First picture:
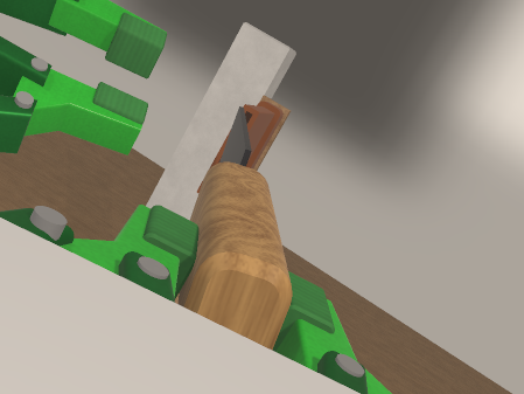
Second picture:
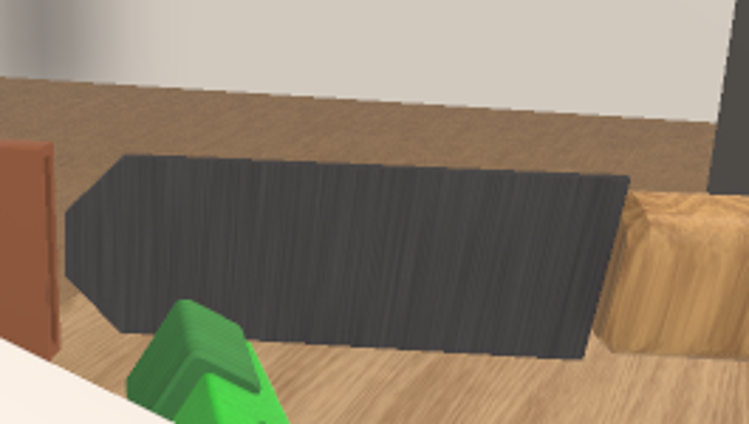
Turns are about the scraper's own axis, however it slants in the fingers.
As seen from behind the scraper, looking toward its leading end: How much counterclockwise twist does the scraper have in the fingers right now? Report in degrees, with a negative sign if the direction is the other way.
10
